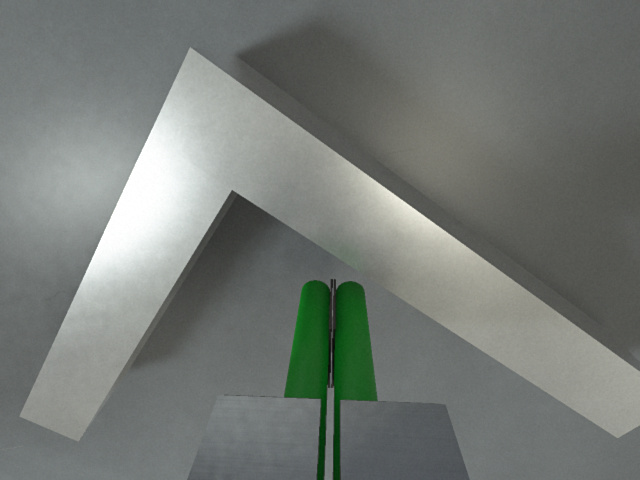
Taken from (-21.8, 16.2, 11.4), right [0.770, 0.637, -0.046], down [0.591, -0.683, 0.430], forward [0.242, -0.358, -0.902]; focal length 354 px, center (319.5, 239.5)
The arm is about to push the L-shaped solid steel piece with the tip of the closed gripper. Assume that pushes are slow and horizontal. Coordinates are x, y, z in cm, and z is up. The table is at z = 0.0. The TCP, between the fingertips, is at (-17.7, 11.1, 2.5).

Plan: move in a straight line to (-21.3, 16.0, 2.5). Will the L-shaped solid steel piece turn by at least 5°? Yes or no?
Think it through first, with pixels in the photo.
The push goes from (332, 306) to (349, 91).
In the photo, it goes mostly up.
The center of mass is at (304, 272). Projected to the push's height, it's at (302, 287).
The push's line passes right of the center of mass.
Pushing up, right of the center of mass, turns it counterclockwise.
Answer: Yes

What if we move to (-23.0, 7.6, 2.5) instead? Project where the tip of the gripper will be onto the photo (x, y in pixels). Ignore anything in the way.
(127, 283)

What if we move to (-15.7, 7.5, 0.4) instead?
(311, 357)

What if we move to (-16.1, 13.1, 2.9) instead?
(418, 302)

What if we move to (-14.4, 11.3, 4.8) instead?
(427, 421)
